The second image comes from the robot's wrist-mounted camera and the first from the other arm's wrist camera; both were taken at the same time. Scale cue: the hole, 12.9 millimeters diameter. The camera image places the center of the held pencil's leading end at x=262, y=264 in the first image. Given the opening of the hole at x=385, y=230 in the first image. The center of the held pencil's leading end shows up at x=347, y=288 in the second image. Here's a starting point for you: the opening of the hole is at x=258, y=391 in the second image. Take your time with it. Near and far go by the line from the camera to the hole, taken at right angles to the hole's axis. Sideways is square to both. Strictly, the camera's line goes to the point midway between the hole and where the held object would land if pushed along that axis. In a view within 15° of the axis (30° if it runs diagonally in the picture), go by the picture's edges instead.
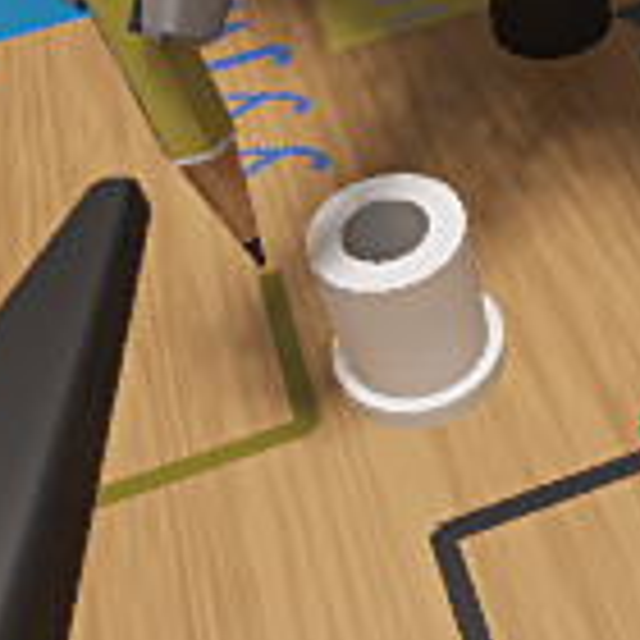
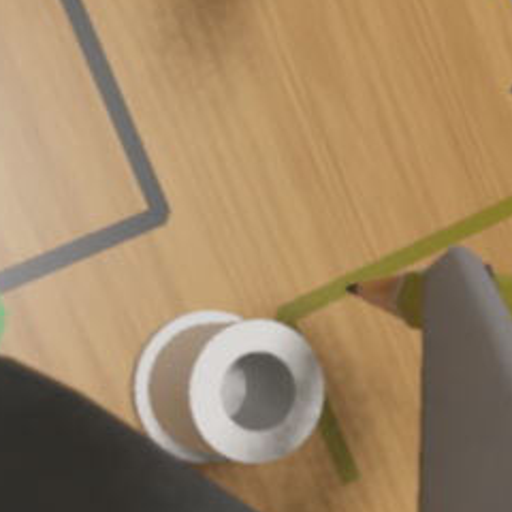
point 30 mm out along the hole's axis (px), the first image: x=336, y=62
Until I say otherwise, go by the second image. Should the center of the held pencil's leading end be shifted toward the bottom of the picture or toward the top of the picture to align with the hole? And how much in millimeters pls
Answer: down, 16 mm
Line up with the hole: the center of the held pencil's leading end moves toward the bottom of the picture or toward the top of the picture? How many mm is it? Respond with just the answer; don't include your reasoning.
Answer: down, 16 mm
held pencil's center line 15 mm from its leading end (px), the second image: x=401, y=295
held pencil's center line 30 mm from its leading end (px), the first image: x=162, y=66
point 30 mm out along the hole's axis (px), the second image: x=333, y=398
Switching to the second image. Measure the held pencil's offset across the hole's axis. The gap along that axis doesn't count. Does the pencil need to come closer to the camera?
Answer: Yes.
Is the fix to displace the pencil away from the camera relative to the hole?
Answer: No
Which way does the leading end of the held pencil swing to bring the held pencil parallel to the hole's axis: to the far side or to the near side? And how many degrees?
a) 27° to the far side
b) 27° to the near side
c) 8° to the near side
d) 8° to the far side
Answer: d
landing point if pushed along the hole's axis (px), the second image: x=320, y=291
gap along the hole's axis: 11 mm
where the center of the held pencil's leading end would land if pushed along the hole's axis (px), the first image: x=284, y=319
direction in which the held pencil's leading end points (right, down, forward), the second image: [-0.54, -0.02, 0.84]
